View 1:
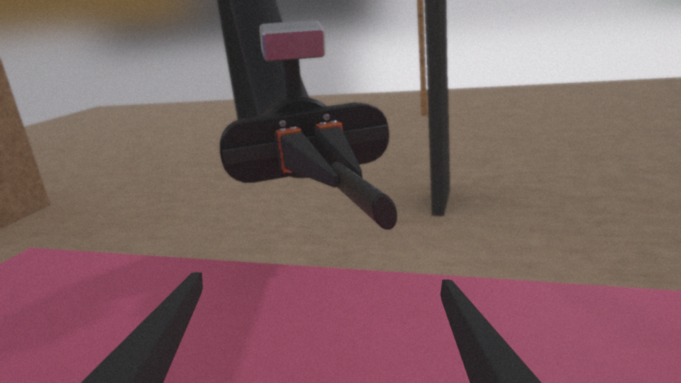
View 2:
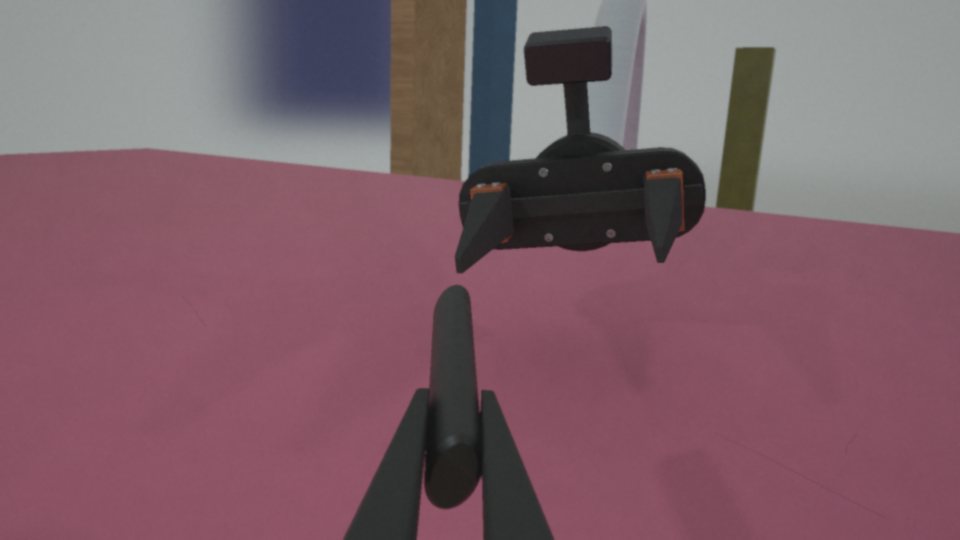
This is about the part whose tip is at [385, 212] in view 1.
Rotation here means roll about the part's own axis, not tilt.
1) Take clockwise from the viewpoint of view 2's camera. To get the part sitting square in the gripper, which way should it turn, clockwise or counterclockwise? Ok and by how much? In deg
Counterclockwise, 14°
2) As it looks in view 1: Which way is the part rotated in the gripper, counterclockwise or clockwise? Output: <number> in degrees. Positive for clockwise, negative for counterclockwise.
-14
